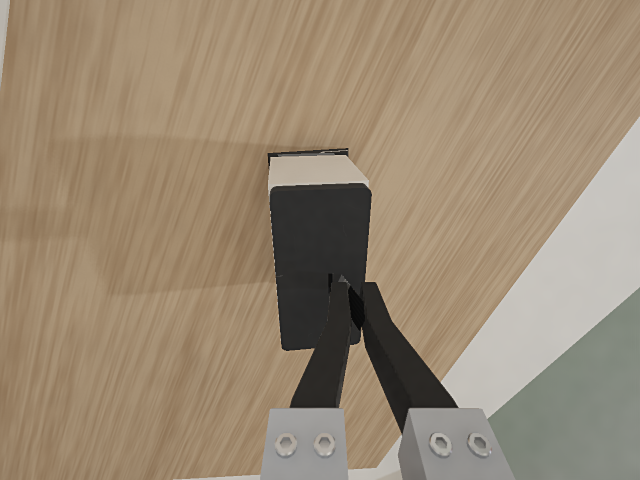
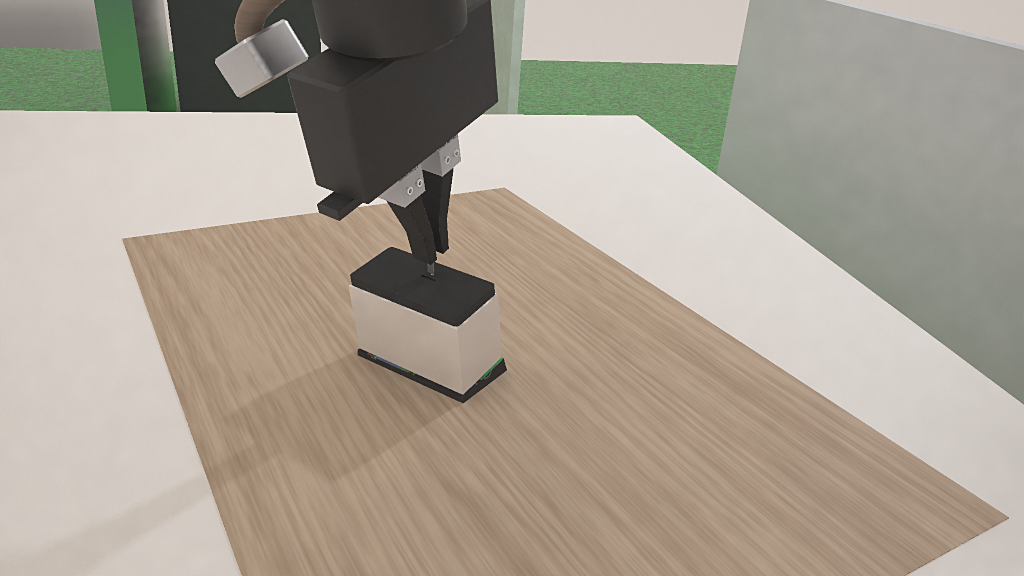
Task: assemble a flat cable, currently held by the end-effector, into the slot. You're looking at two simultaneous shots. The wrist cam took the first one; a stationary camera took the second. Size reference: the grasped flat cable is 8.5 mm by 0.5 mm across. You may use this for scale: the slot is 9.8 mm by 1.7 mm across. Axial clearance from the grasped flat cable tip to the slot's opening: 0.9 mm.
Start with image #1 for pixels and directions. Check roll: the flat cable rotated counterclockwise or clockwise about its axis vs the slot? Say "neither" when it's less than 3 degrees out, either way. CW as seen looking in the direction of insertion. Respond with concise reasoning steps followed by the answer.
Across its leading end, its midline runs from (334, 291) to (342, 274)
Matched to the slot, that would run from (338, 292) to (338, 274)
So it's rolled about 25° clockwise
Final answer: clockwise
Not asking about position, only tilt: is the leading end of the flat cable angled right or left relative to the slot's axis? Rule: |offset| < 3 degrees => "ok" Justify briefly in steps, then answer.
Leading end at (338, 283)
20 mm back along its center line: (355, 308)
If it were straight, that would be at (347, 314)
The difference has a component of 9.9 px right
At about 2.7 px/mm, that's 9.9 / 2.7 = 3.7 mm
Its rear end leans asin(3.7 / 20) = 11° that way, so its leading end points left
Final answer: left
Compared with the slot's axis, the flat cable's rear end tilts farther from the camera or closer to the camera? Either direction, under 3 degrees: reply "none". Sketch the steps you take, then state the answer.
Leading end at (338, 283)
20 mm back along its center line: (355, 308)
If it were straight, that would be at (347, 314)
The difference has a component of 3.1 px closer to the camera
At about 2.07 px/mm, that's 3.1 / 2.07 = 1.5 mm
Its rear end leans asin(1.5 / 20) = 4° that way, so its leading end points farther from the camera
Final answer: closer
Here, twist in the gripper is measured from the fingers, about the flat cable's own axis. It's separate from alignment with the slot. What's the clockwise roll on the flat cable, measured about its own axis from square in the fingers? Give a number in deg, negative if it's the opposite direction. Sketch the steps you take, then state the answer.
Across its leading end, its midline runs from (334, 291) to (342, 274)
Square in the fingers, that would run from (337, 292) to (338, 274)
So it's rolled about 23° clockwise
Final answer: +23
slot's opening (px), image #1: (330, 283)
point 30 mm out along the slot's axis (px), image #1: (343, 334)
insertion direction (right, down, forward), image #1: [-0.12, -0.46, 0.88]
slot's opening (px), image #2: (428, 277)
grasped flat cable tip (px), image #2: (431, 273)
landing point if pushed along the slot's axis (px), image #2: (431, 274)
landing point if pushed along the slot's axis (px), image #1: (337, 282)
